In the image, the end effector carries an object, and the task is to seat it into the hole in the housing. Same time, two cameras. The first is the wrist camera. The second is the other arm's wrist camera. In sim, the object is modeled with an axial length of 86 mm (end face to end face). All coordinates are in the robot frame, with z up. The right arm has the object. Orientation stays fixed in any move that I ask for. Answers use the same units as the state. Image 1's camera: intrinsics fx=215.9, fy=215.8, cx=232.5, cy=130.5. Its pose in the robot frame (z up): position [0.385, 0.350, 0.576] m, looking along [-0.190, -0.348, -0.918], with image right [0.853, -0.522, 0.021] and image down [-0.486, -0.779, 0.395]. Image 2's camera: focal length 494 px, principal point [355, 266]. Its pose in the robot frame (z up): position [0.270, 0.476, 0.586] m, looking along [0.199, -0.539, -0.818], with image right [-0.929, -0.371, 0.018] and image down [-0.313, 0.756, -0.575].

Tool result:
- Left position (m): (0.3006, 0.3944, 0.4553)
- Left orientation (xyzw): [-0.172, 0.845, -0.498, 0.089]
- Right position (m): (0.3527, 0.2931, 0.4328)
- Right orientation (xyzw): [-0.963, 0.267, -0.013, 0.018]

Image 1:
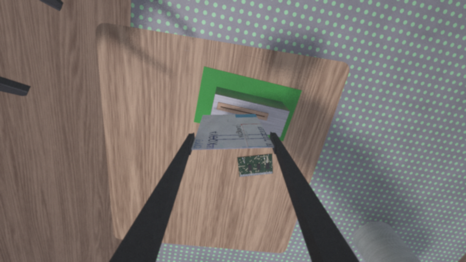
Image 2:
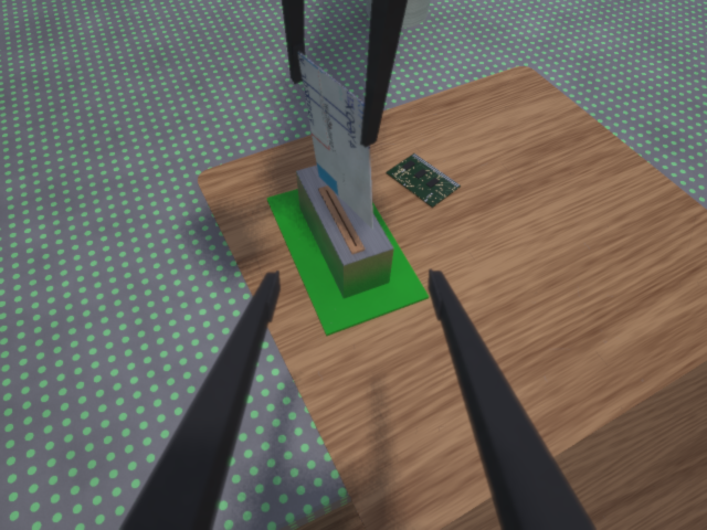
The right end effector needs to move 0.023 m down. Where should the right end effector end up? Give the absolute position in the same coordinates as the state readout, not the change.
(0.3527, 0.2931, 0.4098)
